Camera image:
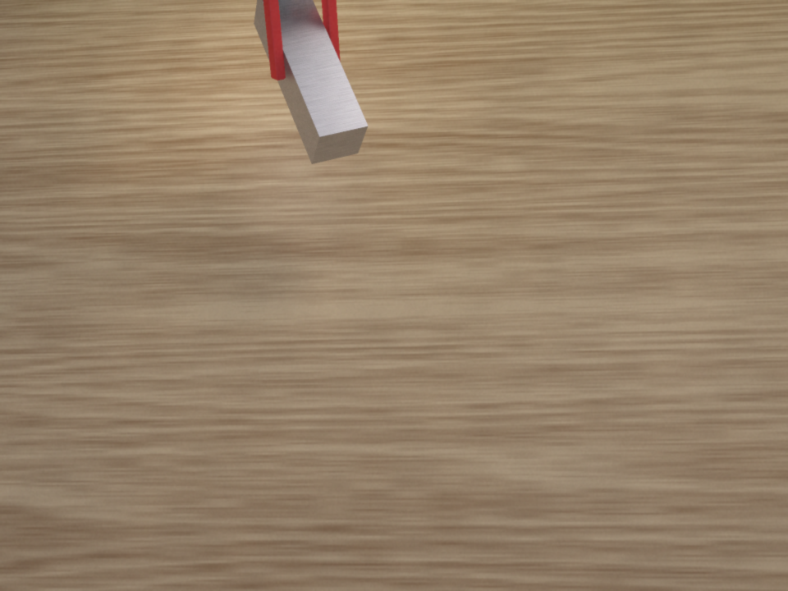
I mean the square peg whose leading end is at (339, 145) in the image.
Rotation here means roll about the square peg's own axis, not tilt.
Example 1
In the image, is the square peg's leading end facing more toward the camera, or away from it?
toward
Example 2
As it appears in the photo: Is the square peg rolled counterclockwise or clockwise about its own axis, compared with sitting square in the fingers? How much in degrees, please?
counterclockwise, 7°
